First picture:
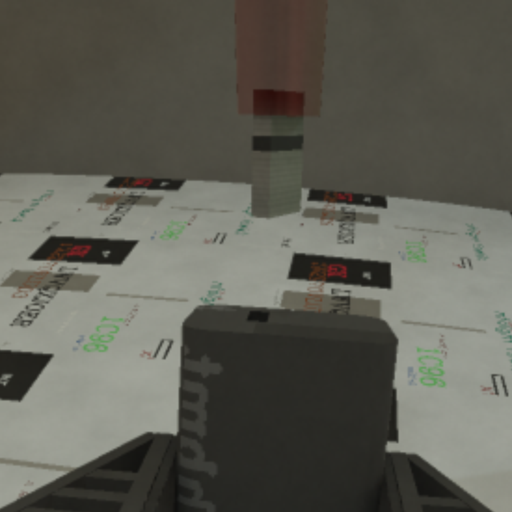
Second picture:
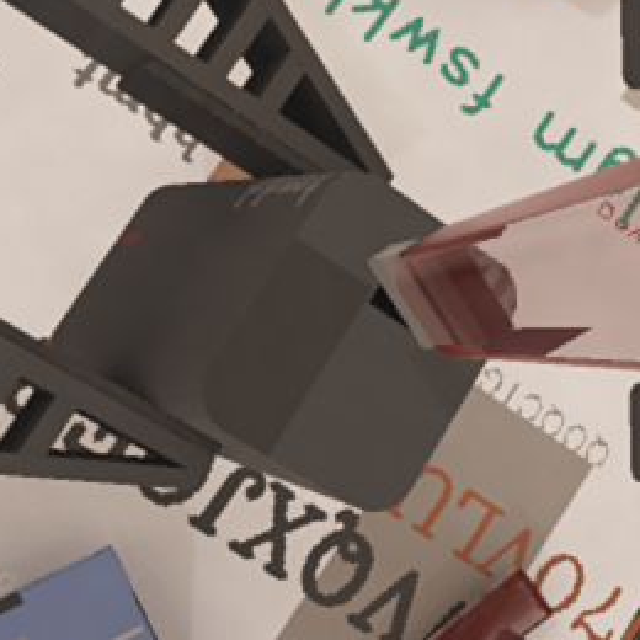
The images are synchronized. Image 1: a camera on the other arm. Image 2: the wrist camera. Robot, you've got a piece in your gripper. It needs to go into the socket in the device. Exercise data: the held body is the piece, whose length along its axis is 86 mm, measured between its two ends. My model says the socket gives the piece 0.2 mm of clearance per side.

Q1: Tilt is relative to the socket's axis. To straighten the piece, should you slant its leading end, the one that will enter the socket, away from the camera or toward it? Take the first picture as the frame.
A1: toward
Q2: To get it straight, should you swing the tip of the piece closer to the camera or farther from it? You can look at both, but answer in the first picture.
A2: closer
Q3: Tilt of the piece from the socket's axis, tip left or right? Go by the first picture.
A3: Right
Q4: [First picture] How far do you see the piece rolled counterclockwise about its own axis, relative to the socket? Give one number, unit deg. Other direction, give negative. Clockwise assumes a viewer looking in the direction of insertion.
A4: -25
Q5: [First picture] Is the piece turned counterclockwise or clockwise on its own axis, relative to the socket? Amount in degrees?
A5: Clockwise, 25°
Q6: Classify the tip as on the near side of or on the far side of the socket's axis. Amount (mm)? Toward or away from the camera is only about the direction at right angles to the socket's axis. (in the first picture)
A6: Near side, 7.1 mm
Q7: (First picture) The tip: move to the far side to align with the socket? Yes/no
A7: Yes
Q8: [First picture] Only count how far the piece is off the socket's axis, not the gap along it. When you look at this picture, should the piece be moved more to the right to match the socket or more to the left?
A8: left
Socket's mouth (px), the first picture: (258,316)
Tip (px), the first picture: (276,214)
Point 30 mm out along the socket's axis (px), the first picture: (273,90)
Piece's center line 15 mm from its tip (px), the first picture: (279,92)
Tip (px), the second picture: (405,297)
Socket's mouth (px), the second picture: (415,316)
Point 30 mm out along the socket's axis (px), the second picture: (570,334)
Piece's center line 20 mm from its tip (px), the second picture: (497,284)
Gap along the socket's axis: 13.9 mm
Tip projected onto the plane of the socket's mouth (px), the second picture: (344,291)
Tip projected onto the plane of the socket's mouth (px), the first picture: (269,325)
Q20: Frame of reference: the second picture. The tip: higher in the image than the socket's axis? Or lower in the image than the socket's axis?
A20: Higher
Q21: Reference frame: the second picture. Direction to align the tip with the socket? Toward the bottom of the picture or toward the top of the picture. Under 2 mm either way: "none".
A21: none
